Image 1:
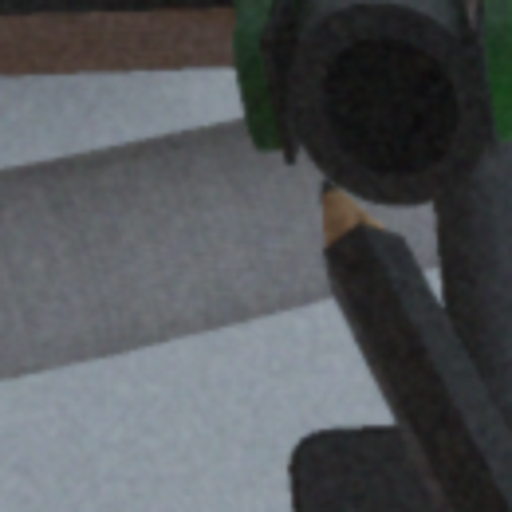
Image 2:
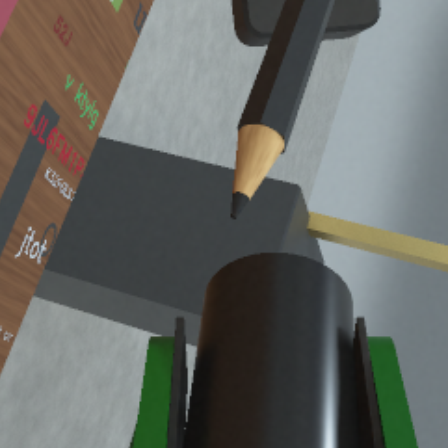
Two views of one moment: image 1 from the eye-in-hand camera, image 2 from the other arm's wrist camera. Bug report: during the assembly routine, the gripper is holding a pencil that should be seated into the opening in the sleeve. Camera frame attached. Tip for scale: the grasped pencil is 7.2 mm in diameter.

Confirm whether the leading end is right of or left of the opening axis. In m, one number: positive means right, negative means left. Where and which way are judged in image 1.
-0.0059
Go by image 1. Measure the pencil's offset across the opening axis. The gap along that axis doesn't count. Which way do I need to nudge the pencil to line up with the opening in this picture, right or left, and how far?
Right, 5.9 mm
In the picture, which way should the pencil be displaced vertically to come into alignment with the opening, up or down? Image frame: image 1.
Up
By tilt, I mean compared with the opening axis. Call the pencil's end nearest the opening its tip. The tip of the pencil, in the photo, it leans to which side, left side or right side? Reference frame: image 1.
left
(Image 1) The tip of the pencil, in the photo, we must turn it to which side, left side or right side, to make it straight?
right
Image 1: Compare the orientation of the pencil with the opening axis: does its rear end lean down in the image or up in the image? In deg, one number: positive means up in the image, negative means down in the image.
-14
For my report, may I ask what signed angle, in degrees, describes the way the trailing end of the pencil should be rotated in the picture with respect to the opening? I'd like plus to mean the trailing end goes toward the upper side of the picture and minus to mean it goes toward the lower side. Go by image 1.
+14°
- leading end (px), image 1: [325, 183]
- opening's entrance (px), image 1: [390, 108]
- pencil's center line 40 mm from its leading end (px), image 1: [477, 477]
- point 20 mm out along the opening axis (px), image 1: [395, 175]
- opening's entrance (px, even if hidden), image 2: [278, 305]
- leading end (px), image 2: [233, 217]
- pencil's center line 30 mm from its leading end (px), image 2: [295, 43]
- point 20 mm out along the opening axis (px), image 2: [284, 187]
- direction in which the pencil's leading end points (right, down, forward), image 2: [-0.29, 0.76, -0.59]
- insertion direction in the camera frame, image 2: [-0.08, 0.61, -0.79]
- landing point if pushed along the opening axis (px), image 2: [225, 285]
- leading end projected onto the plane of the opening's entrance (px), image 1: [326, 146]
